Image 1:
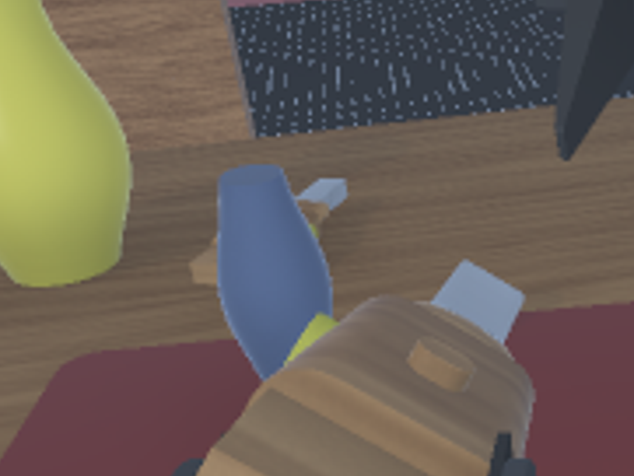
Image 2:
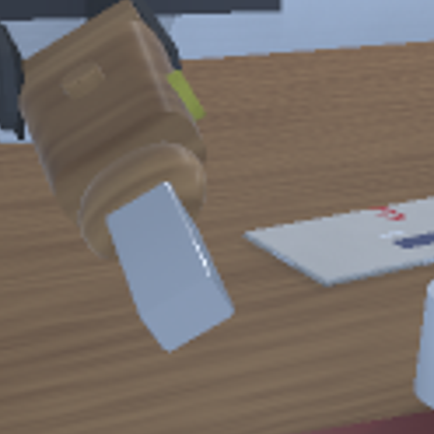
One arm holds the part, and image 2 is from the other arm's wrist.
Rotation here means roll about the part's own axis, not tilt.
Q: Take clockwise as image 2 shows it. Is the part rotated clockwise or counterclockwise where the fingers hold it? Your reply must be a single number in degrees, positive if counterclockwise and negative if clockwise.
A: 32
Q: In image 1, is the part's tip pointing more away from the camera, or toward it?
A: away
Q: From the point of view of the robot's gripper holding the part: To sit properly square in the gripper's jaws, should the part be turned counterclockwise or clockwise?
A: counterclockwise
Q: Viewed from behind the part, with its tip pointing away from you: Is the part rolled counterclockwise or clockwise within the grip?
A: clockwise
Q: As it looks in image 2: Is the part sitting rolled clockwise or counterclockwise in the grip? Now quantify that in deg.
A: counterclockwise, 32°
